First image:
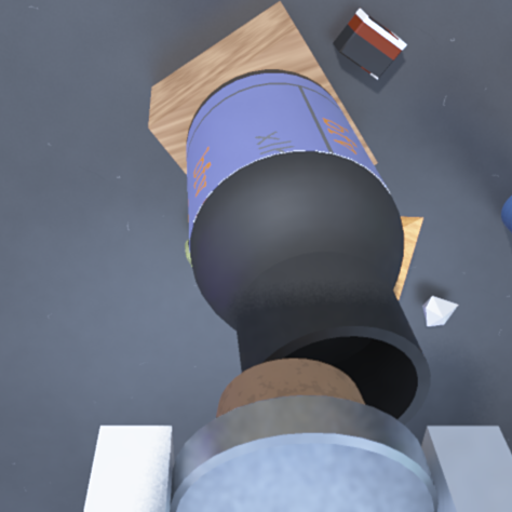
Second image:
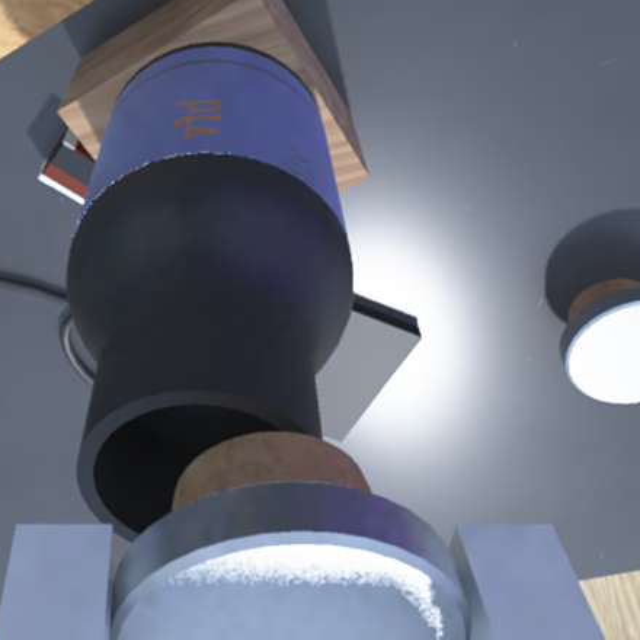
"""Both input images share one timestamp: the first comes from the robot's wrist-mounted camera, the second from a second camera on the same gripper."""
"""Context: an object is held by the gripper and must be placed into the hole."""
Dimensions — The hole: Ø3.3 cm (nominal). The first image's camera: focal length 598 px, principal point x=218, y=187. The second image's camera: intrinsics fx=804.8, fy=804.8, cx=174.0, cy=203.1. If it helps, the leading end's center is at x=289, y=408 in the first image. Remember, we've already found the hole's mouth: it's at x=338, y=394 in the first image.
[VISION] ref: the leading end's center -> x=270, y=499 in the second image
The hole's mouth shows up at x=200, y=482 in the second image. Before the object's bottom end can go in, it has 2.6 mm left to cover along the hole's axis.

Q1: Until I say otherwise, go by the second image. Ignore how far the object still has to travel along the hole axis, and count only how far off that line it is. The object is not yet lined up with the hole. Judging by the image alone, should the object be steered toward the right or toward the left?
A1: Toward the left
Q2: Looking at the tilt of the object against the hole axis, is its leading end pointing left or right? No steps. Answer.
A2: Left
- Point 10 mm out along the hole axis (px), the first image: x=350, y=437
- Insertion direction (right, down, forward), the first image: [-0.06, -0.52, 0.85]
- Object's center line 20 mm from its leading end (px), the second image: x=286, y=630
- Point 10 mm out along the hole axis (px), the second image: x=198, y=540
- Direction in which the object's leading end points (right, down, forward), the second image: [0.00, -0.52, 0.85]
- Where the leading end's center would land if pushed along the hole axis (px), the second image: x=269, y=484
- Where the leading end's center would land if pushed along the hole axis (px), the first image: x=287, y=398
